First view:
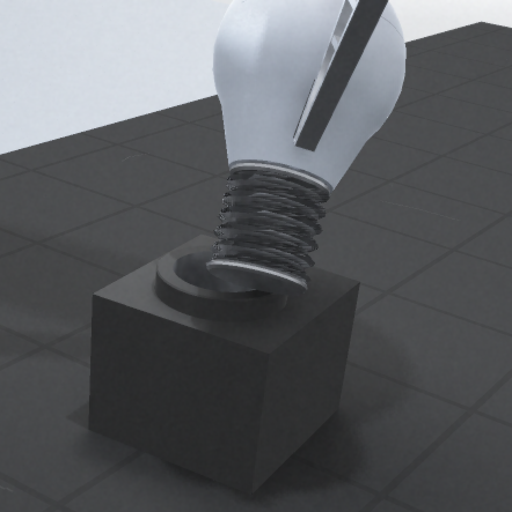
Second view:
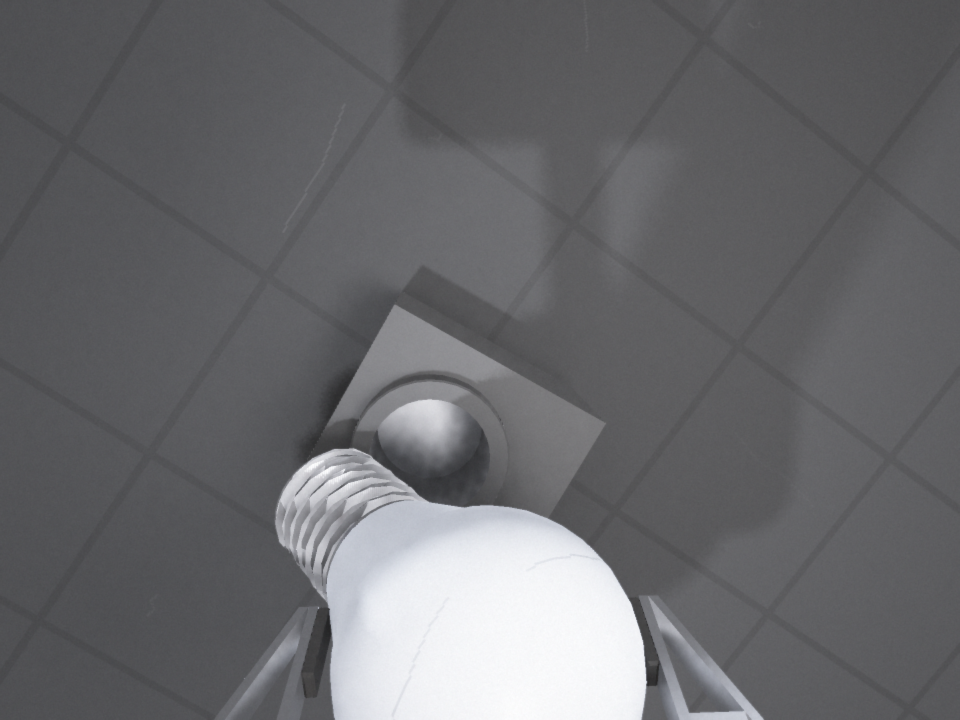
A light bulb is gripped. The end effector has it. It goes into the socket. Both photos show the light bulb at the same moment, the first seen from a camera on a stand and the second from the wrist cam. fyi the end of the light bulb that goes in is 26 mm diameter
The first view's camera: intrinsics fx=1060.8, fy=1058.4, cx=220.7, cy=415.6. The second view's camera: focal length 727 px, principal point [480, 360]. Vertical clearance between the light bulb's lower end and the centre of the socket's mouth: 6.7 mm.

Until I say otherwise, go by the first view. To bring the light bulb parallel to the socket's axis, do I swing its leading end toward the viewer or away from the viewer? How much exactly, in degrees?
33° away
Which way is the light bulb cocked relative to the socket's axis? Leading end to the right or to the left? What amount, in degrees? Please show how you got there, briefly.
Leading end at [255, 281]
50 mm back along its center line: [303, 83]
If it were straight, that would be at [280, 71]
The difference has a component of 28.1 px to the right
At about 4.33 px/mm, that's 28.1 / 4.33 = 6.5 mm
Its rear end leans asin(6.5 / 50) = 7° that way, so its leading end points to the left
So: 7° left
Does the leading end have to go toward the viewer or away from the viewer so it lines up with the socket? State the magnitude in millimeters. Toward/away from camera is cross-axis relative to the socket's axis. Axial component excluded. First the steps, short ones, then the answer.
The first view: leading end at [255, 281], socket at [223, 270]
The second view: leading end at [331, 503], socket at [429, 458]
Let g be the gap along the axis, d the offset away from the first view's camera, and s the offset to the right in the first view
s ≈ 8.5 mm
In the first view it looks -1.9 mm out along the axis: 0.92 g + 0.39 d - 0.01 s = -1.9
In the second view it looks -20.6 mm across the axis (right is positive): 1.0 d - 0.05 s = -20.6
Solving: g = 6.6 mm, d = -20.2 mm
So: 20.2 mm away
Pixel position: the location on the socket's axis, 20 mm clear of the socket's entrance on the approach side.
[230, 197]
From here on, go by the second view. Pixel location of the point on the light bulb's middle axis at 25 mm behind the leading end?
[389, 563]
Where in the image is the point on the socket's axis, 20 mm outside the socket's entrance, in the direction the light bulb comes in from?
[429, 489]
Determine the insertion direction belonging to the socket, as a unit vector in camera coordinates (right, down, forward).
[-0.07, -0.16, 0.98]
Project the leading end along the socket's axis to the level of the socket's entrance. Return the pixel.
[335, 492]
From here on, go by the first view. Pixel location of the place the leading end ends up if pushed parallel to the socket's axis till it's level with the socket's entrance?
[253, 306]
